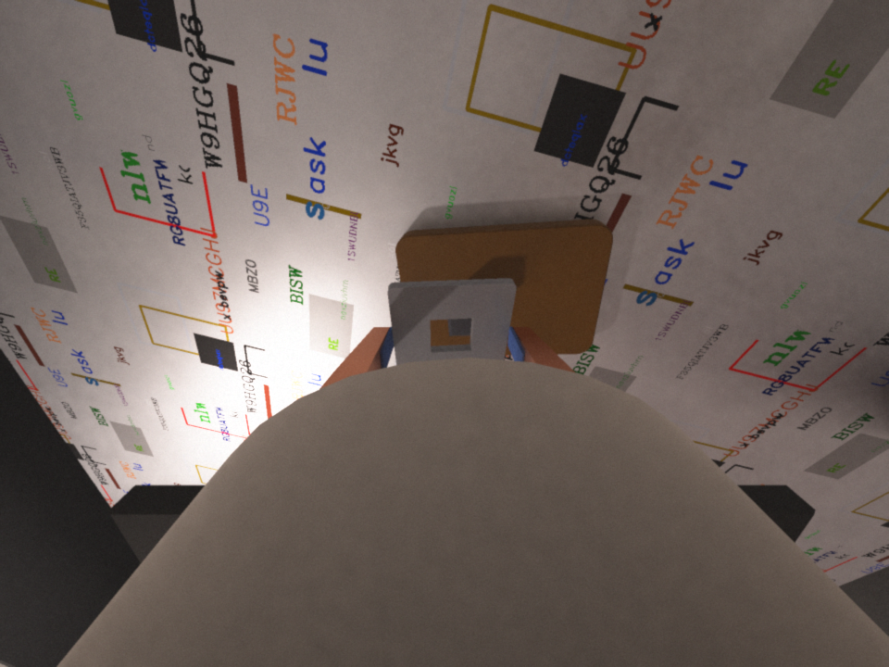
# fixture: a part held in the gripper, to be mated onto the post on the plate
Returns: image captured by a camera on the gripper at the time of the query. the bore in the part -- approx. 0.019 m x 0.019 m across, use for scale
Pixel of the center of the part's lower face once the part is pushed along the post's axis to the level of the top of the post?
[455, 296]

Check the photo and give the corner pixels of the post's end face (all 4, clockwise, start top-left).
[450, 316], [472, 315], [473, 334], [451, 335]

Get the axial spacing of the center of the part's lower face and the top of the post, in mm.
34.8 mm

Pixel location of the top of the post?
[462, 325]

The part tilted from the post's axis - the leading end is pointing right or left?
left

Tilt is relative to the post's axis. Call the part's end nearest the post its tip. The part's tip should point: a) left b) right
b

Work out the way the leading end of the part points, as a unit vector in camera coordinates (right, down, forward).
[-0.09, -0.63, 0.77]

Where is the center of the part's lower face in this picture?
[450, 329]

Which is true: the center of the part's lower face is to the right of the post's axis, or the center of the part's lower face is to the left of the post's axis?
left

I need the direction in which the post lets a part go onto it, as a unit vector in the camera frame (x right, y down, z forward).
[0.10, -0.54, 0.83]

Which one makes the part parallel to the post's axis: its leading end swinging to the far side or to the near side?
far side

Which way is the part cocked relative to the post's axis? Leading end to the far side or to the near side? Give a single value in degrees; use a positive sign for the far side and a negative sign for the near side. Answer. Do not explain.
-5.6

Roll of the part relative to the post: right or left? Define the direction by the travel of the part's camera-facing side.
right

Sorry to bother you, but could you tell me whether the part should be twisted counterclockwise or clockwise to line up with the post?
Counterclockwise

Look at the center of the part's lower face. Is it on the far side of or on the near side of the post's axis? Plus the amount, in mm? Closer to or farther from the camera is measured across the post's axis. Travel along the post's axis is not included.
near side, 18.3 mm

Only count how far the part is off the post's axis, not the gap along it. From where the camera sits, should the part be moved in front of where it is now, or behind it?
behind
